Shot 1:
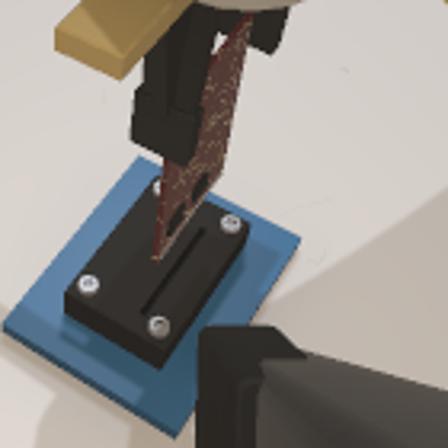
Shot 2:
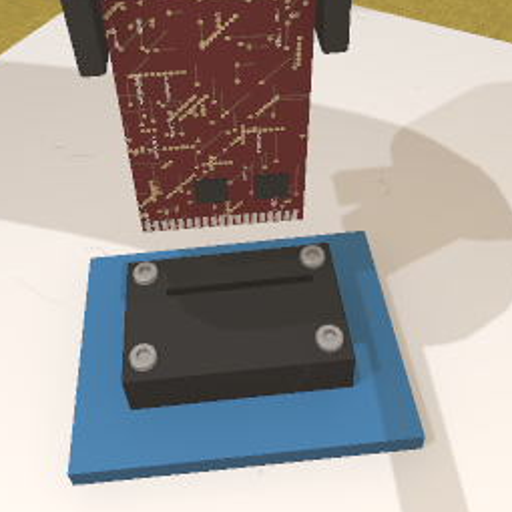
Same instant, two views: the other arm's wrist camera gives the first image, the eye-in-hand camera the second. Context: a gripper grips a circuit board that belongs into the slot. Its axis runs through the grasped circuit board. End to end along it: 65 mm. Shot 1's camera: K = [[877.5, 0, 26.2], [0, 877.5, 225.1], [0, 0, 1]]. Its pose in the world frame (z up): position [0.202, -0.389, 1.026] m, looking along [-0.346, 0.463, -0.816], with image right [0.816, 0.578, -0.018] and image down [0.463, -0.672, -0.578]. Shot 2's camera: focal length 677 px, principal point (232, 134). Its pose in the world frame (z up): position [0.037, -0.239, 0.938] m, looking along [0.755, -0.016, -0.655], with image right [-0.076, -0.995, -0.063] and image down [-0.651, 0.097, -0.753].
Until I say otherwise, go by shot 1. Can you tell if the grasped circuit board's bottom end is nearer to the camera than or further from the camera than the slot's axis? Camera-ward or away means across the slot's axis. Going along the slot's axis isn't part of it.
further

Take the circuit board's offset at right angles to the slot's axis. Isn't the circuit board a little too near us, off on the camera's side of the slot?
No

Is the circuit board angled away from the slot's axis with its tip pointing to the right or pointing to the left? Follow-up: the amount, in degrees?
2° right

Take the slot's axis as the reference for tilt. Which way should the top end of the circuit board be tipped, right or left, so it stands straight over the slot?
It should be tipped right.
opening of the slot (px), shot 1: (174, 270)
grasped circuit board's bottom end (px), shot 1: (188, 217)
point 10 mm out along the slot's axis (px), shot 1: (177, 253)
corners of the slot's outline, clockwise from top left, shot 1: (201, 226), (207, 229), (145, 317), (138, 313)
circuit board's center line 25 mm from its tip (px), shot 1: (196, 165)
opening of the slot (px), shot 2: (239, 285)
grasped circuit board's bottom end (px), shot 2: (223, 223)
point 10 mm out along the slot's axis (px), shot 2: (237, 262)
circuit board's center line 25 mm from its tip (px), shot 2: (218, 151)
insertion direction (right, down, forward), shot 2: [0.06, 0.75, 0.66]
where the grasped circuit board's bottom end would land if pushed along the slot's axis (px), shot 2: (230, 287)
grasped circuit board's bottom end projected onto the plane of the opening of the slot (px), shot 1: (177, 264)

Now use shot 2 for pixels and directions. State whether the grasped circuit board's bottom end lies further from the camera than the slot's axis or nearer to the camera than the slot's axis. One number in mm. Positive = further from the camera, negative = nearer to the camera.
-0.2
